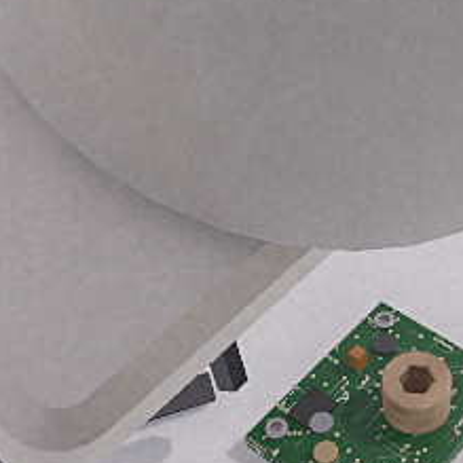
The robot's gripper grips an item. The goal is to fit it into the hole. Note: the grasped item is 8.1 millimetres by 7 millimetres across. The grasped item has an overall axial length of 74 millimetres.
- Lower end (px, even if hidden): (231, 379)
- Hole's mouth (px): (416, 378)
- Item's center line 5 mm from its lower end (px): (227, 367)
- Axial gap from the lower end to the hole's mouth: 3.4 mm
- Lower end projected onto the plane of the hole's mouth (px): (233, 387)
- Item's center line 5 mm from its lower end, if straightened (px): (228, 366)

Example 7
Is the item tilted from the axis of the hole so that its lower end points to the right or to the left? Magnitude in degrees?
Right, 2 degrees

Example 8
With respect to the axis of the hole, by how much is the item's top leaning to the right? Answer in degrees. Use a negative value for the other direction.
-2
